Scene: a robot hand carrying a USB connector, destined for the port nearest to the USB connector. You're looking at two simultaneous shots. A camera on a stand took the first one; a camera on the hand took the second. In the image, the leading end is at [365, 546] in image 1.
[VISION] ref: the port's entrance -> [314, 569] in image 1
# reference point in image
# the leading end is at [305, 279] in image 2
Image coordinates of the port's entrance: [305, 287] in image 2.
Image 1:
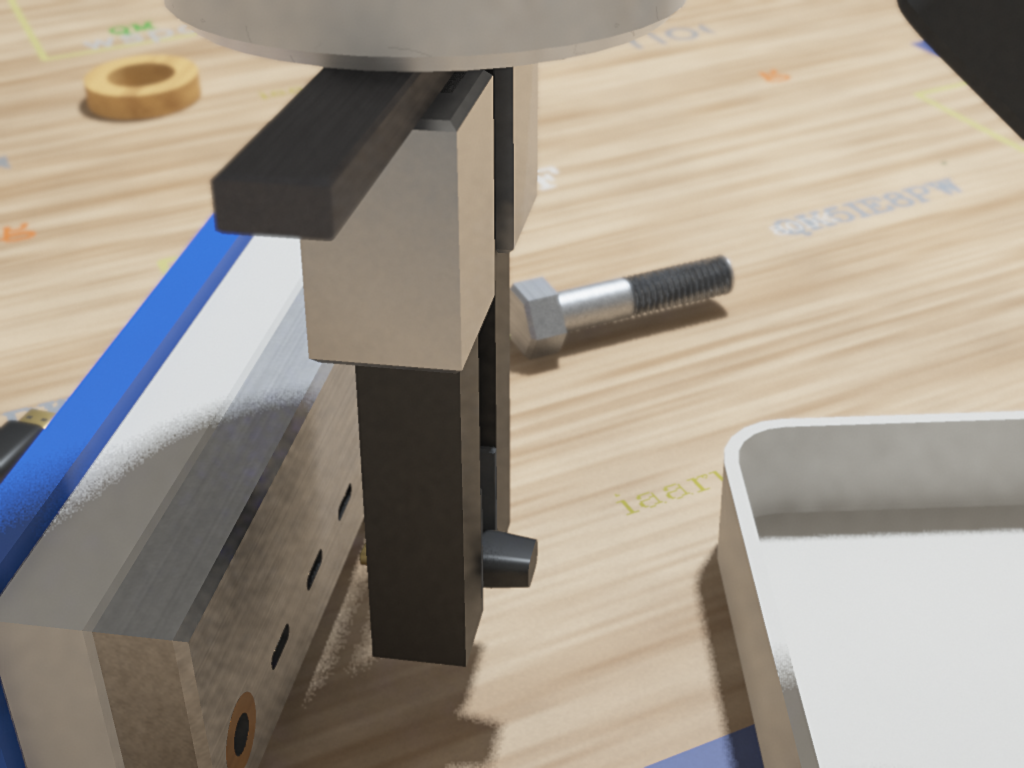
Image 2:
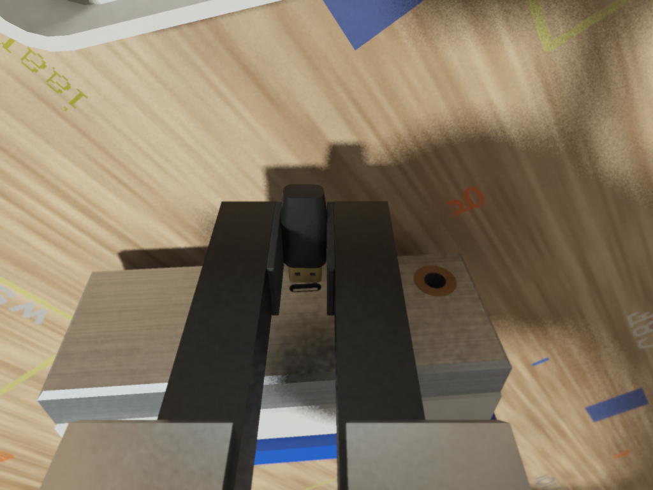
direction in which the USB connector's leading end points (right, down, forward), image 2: [-0.02, 0.74, 0.67]
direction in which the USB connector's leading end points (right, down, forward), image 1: [-0.98, -0.08, 0.16]
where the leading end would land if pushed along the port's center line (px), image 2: [306, 303]

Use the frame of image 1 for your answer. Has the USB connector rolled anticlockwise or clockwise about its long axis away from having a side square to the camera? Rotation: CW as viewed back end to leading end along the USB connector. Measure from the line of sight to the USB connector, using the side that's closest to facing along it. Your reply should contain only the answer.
anticlockwise
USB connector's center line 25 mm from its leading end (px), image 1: [518, 561]
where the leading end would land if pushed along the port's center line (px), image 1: [311, 541]

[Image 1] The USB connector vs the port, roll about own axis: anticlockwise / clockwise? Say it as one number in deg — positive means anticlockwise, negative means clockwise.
-5

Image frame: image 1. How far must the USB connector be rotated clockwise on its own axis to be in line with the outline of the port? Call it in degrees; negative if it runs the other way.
-5

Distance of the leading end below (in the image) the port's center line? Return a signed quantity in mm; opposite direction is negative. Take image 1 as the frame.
-4

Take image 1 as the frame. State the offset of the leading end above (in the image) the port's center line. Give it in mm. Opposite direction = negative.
+4
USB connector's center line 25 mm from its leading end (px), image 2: [303, 200]

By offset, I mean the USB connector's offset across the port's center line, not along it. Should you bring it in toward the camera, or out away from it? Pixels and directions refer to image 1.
Out away from it

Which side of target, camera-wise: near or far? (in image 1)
Near.
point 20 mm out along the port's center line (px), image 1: [433, 581]

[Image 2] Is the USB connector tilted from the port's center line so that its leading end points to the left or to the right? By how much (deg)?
0 degrees

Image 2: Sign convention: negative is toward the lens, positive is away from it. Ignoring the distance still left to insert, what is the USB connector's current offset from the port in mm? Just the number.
-6

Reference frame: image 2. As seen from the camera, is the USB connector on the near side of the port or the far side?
near
